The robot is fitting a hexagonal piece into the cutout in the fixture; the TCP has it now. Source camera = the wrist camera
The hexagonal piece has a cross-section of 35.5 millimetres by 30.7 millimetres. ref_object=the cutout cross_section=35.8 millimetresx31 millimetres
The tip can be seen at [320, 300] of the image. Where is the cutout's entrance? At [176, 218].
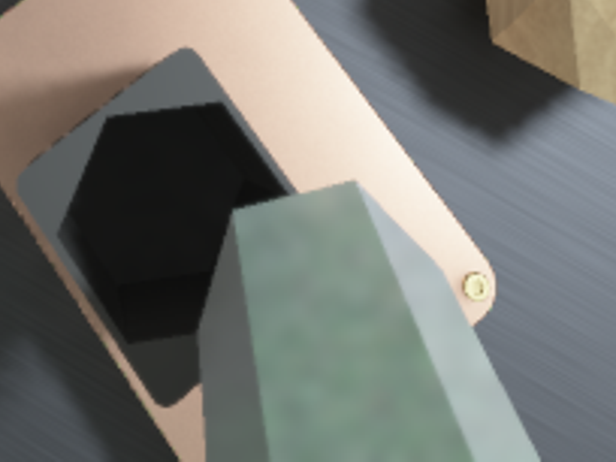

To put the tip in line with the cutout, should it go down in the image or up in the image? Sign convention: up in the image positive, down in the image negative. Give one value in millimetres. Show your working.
Tip at [320, 300], cutout at [176, 218]
Gap along the axis ≈ 7.7 mm
Pushed straight in, it lands at [309, 291]
Its miss has a component of 74.5 px down in the image
Scale that way ≈ 7.47 px/mm
Offset = 74.5 / 7.47 = 10.0 mm
Answer: 10.0

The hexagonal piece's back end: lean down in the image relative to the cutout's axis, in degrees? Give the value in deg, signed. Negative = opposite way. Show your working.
Tip at [320, 300]
30 mm back along its center line: [360, 445]
If it were straight, that would be at [374, 344]
The difference has a component of 104.9 px down in the image
At about 10.15 px/mm, that's 104.9 / 10.15 = 10.3 mm
Its back end leans asin(10.3 / 30) = 20° that way, so its tip points up in the image
Answer: 20

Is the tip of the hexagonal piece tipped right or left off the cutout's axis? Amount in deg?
3 degrees right

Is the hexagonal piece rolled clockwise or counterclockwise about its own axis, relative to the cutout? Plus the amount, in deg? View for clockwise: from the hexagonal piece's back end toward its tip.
8 degrees counterclockwise
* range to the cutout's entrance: 17.5 cm
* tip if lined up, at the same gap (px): [181, 223]
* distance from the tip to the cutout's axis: 22.0 mm
